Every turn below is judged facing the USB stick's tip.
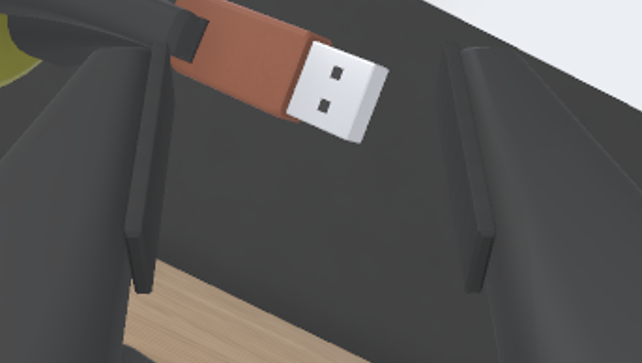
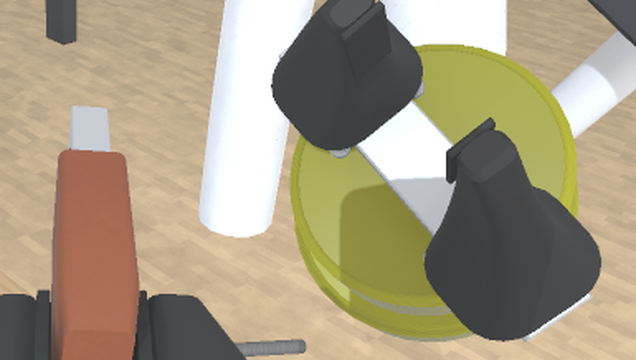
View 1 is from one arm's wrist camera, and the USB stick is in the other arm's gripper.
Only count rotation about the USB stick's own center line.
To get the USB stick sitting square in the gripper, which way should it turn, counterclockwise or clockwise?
Clockwise
